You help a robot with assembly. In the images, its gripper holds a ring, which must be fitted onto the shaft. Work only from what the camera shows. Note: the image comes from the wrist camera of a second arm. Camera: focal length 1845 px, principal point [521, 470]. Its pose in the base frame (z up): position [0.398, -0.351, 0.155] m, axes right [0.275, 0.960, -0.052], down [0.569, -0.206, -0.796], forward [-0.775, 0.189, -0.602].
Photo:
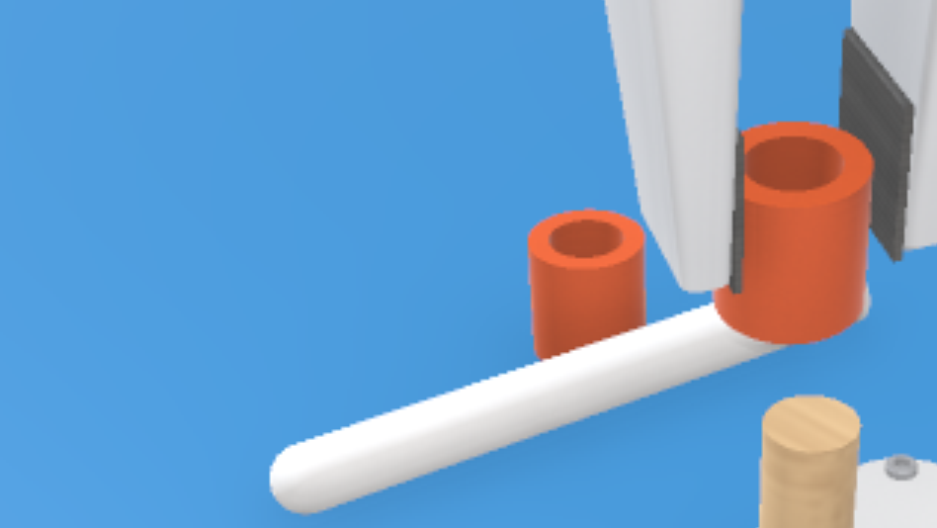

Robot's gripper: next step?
Swing the ring's top 5° farther from the camera, pivoting on its lower end. Shift the ring 3.1 mm right and 21.5 mm closer to the camera. Then guide it straight on.
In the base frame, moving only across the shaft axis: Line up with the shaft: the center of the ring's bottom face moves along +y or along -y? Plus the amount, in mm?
6.0 mm -y
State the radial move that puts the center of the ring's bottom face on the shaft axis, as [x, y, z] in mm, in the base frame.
[20.9, -6.0, 0.0]
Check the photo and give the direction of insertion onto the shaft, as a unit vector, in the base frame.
[0.00, 0.00, -1.00]
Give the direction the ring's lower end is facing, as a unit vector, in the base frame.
[-0.07, 0.04, -1.00]
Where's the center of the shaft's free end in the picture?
[811, 423]
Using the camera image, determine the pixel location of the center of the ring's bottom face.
[788, 300]
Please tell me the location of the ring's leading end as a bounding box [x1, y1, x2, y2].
[713, 257, 864, 346]
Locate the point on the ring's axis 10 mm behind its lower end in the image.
[791, 228]
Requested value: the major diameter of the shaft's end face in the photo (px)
98
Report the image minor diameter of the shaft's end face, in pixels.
56
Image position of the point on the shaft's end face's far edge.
[812, 395]
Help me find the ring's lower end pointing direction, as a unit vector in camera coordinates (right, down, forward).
[0.07, 0.74, 0.66]
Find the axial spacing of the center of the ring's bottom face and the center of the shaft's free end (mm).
1.8
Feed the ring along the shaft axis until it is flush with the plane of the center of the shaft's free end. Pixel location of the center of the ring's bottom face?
[788, 313]
